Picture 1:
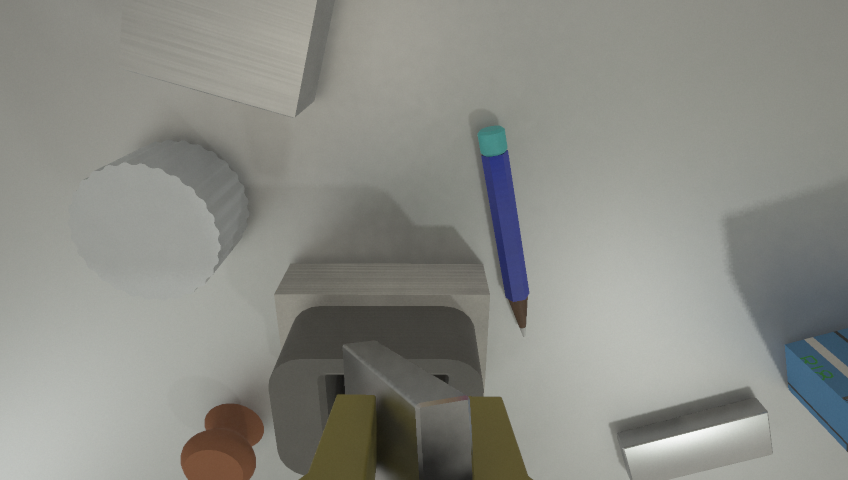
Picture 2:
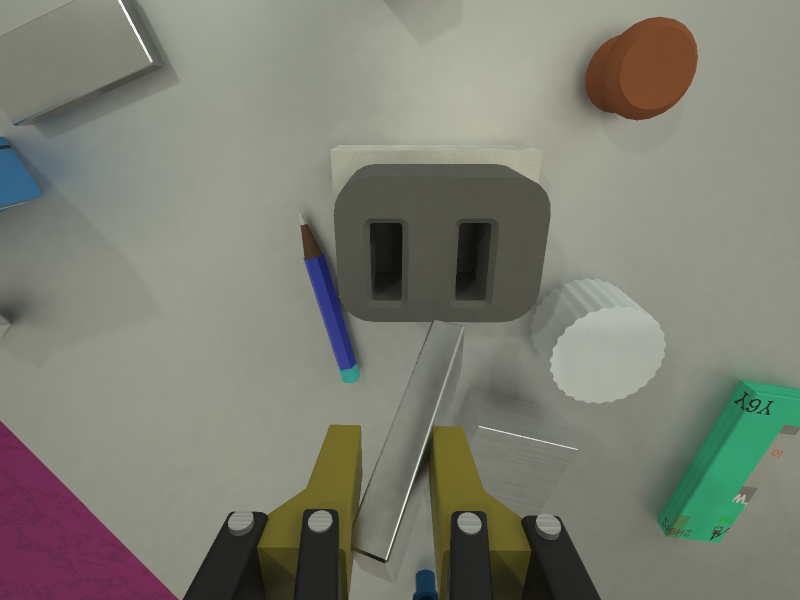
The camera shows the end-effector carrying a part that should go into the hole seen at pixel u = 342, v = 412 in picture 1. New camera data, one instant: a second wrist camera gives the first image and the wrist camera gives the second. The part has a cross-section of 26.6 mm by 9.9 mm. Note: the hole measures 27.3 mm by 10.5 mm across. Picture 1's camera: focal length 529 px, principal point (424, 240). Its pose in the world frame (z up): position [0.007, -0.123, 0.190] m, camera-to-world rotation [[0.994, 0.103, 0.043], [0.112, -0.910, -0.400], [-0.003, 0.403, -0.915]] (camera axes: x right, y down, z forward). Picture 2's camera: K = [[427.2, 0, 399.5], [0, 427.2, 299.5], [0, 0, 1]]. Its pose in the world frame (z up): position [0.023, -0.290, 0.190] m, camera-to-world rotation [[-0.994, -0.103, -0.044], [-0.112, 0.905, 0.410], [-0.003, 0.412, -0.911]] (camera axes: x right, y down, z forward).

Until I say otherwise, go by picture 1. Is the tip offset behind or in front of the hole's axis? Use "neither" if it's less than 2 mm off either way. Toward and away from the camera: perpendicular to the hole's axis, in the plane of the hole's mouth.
in front
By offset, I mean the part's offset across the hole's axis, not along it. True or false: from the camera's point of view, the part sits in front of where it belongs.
True
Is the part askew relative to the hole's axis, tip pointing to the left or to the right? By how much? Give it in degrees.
14.5° left
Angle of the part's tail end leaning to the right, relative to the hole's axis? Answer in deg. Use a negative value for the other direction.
14.5
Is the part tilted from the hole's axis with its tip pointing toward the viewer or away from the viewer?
away
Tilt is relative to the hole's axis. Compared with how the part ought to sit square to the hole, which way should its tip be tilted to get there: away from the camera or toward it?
Toward it
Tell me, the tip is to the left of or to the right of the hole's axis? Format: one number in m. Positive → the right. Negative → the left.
0.004
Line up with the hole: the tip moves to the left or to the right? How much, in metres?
0.004 m left
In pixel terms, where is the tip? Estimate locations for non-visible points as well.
(362, 389)
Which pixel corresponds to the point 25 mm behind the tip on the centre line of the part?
(386, 414)
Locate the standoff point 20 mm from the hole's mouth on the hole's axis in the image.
(333, 461)
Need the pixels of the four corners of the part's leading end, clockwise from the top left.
(344, 345), (374, 342), (379, 432), (349, 437)
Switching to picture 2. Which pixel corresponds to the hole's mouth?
(473, 265)
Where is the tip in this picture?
(447, 347)
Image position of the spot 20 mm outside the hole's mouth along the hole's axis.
(484, 289)
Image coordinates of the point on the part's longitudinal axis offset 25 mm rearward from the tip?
(423, 417)
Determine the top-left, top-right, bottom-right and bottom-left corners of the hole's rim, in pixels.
(460, 224), (493, 224), (486, 303), (455, 303)
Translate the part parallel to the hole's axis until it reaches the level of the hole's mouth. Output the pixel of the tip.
(443, 324)
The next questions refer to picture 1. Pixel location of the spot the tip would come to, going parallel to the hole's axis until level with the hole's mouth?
(367, 356)
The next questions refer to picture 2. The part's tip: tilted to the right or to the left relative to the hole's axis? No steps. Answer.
right
